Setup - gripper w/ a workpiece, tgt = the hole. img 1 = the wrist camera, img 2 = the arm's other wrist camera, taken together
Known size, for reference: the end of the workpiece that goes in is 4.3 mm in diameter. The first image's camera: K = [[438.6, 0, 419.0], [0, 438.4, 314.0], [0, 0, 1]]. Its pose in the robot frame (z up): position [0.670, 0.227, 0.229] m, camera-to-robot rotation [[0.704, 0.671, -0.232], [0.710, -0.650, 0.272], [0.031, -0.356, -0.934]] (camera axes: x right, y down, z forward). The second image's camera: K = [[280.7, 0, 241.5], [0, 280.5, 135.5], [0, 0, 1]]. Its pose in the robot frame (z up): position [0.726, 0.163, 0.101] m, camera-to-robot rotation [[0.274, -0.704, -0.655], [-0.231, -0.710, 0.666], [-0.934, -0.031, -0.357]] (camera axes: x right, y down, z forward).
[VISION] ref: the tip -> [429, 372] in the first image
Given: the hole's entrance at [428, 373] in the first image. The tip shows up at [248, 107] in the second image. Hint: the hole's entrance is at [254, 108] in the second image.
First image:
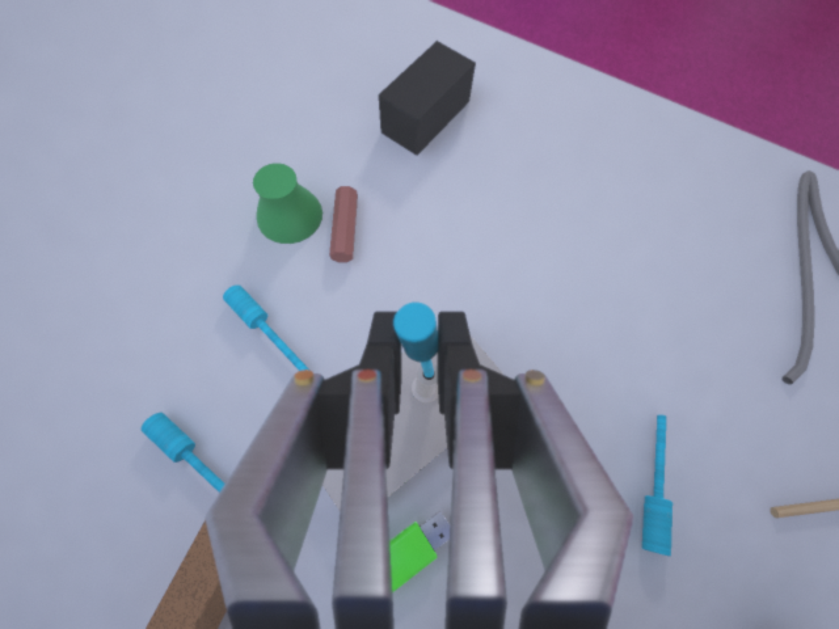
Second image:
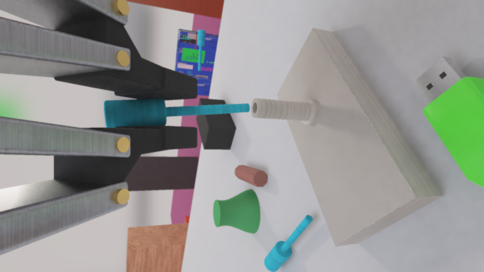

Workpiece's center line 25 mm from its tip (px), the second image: [198, 110]
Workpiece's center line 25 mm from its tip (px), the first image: [424, 356]
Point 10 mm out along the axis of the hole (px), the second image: [235, 106]
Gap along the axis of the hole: 4 mm
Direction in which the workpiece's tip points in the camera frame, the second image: [0.93, -0.08, 0.36]
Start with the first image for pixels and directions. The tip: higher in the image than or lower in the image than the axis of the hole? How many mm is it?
0 mm
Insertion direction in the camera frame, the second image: [0.93, 0.03, 0.36]
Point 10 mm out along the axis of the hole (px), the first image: [430, 368]
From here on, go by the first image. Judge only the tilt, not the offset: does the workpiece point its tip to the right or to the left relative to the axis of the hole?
Right
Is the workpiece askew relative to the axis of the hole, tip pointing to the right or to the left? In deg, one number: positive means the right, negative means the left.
7
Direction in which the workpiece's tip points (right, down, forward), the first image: [0.08, 0.35, 0.93]
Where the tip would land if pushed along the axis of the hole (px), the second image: [255, 108]
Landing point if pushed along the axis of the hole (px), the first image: [428, 374]
